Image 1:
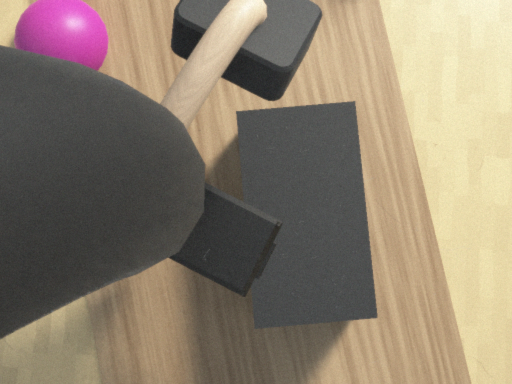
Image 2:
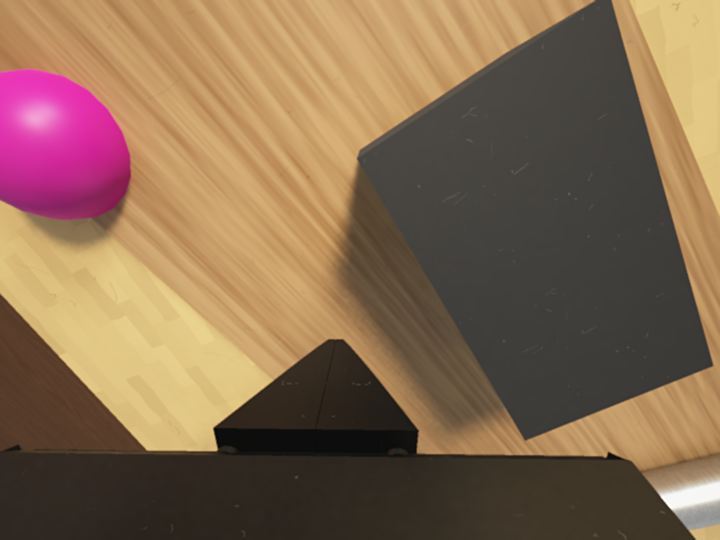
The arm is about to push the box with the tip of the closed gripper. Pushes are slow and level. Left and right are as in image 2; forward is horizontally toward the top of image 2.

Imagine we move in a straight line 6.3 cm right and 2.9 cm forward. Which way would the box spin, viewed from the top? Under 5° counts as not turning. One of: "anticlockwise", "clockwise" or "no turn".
no turn

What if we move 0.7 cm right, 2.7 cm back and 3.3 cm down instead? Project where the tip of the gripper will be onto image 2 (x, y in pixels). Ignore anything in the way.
(358, 353)

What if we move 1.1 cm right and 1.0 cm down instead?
(364, 334)

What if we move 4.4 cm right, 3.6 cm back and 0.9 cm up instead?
(450, 441)

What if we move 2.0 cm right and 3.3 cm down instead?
(385, 306)
